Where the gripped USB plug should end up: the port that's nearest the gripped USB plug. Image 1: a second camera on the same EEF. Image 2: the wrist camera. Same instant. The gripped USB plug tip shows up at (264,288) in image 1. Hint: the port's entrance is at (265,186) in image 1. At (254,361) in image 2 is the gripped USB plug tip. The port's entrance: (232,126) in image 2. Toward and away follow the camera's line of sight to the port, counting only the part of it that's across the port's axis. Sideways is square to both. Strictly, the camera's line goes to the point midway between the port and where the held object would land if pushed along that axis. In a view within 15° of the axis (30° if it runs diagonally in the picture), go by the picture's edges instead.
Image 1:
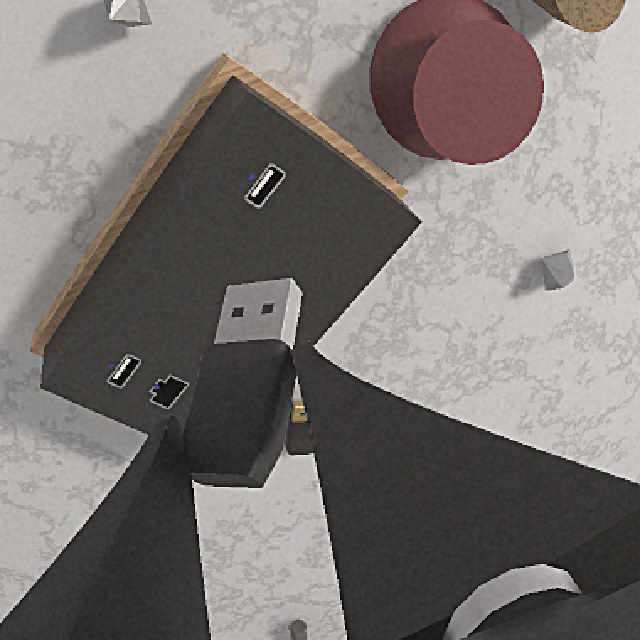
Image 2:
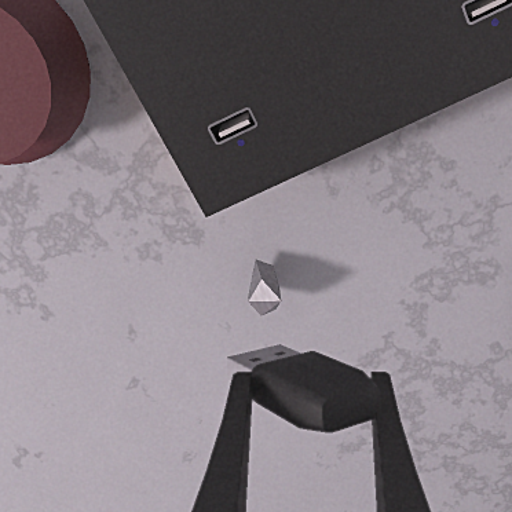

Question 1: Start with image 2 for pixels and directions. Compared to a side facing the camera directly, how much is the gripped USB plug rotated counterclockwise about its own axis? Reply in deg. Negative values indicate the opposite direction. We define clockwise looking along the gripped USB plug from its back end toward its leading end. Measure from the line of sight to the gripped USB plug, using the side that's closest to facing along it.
36
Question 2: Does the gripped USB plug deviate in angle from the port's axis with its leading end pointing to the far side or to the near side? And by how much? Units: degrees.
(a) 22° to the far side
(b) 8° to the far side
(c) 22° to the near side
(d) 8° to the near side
a
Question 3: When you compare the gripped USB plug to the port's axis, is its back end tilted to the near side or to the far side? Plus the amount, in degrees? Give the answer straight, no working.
near side, 22°
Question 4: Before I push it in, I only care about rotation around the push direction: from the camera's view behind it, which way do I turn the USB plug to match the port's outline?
Counterclockwise
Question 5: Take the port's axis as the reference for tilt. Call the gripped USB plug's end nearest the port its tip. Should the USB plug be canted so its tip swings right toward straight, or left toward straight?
Right
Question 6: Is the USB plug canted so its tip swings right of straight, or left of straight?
Left
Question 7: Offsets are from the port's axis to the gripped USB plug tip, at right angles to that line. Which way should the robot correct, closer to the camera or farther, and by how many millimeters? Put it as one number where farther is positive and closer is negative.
-22.5 mm
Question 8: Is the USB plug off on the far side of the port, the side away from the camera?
Yes
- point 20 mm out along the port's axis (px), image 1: (281,212)
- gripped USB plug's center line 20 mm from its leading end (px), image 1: (241,398)
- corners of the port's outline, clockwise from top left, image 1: (271,165), (284,174), (259,206), (246,198)
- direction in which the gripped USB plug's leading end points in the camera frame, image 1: [0.23, -0.89, 0.39]
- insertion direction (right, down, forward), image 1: [-0.11, -0.61, 0.78]
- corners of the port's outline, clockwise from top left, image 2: (209,127), (247,109), (255,124), (217,142)
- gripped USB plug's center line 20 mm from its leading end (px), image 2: (308,387)
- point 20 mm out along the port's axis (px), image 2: (226,144)
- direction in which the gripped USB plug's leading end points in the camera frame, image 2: [-0.53, -0.14, 0.84]
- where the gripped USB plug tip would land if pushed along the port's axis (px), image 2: (268,208)
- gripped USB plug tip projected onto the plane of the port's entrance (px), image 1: (193,133)
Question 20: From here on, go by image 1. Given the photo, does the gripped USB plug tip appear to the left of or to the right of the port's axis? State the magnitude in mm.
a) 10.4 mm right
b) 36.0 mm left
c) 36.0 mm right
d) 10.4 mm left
d
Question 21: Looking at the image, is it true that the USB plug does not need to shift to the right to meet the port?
No
